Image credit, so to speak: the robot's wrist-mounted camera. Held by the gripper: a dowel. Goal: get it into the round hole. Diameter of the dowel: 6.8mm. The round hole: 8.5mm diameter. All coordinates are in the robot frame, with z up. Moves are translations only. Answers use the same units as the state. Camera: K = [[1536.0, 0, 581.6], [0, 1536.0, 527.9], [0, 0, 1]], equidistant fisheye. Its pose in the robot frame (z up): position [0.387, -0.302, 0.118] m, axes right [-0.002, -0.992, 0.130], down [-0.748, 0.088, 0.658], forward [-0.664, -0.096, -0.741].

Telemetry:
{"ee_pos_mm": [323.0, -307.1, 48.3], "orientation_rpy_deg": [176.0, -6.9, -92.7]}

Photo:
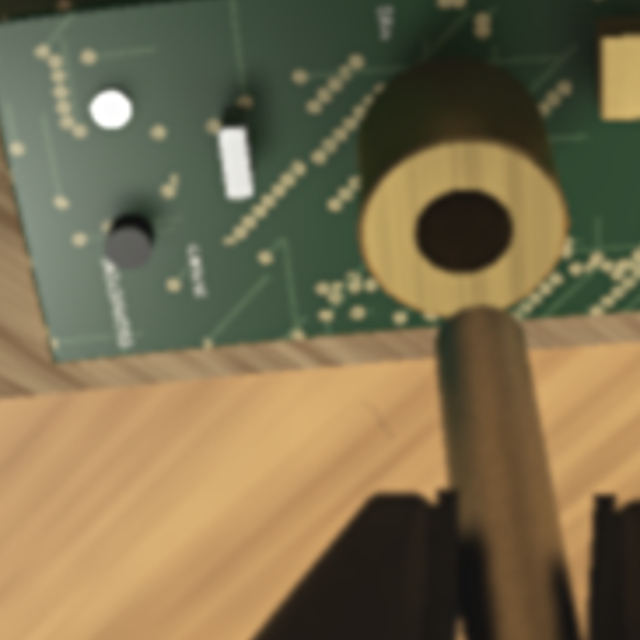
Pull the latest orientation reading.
[176.0, -6.9, -92.7]

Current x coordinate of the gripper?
323.0 mm

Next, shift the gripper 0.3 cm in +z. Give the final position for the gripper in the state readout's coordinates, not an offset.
[323.0, -307.1, 51.3]

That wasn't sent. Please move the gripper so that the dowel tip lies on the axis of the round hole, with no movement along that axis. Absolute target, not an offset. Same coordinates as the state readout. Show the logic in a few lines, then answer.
Now at [323.0, -307.1, 48.3]
Move by [-1.3, 0.0, 0.0]
x: 323.0 - 1.3 = 321.7
y: -307.1 + 0.0 = -307.1
z: 48.3 + 0.0 = 48.3
=> [321.7, -307.1, 48.3]
